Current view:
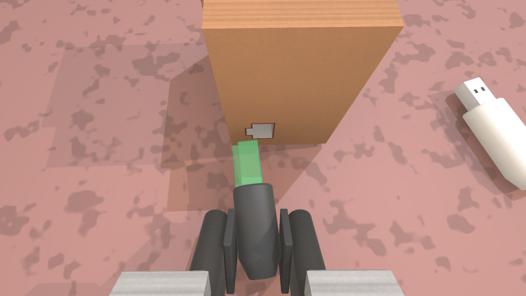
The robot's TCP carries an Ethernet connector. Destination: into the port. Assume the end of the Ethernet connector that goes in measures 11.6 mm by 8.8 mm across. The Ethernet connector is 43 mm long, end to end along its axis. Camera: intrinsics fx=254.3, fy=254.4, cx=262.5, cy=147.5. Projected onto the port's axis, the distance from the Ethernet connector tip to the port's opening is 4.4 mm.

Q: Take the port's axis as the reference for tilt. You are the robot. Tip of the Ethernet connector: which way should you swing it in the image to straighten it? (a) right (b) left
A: a
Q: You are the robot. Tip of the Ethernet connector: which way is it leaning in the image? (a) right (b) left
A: b
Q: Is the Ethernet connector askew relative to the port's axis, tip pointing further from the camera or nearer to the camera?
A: nearer
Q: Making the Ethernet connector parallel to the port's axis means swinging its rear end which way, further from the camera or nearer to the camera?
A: nearer
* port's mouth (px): [262, 131]
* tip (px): [248, 145]
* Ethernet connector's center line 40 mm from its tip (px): [261, 266]
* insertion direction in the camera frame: [-0.04, -0.93, 0.36]
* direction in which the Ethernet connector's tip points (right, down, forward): [-0.12, -0.95, 0.30]
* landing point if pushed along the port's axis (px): [247, 134]
